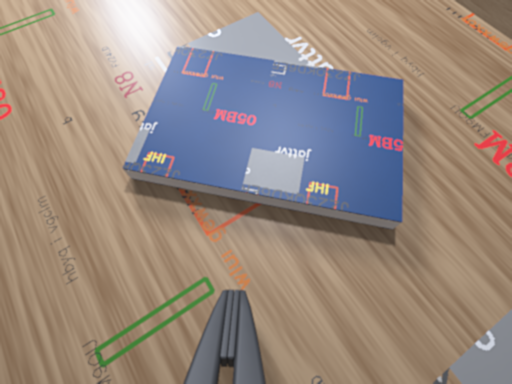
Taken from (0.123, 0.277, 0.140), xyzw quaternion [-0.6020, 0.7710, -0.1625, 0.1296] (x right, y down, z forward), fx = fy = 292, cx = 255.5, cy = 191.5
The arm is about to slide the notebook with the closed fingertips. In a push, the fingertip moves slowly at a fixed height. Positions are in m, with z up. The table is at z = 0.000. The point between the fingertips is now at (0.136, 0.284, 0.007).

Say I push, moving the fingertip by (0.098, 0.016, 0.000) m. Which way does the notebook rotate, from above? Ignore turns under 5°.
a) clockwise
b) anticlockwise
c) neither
a

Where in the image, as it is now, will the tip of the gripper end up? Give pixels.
(168, 120)

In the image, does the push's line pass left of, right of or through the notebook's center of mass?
Left of it

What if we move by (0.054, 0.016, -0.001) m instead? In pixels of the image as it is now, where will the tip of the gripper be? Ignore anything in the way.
(179, 191)

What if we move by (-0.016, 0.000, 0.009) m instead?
(241, 333)

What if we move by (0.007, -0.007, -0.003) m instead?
(246, 275)

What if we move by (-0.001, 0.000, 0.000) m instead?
(234, 294)

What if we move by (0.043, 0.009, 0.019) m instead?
(188, 191)
